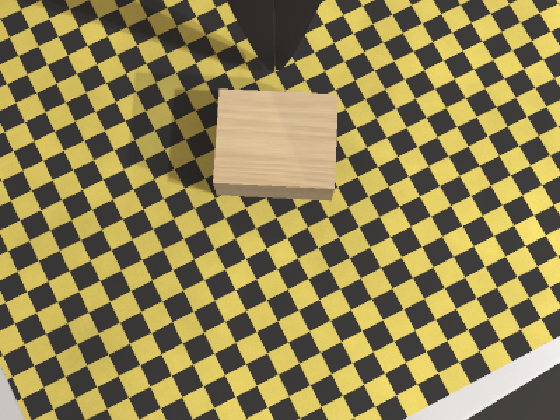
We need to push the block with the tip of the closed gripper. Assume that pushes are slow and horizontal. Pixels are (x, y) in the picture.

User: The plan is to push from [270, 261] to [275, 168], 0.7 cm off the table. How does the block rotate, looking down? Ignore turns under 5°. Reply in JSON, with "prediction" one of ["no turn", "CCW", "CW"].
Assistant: {"prediction": "no turn"}
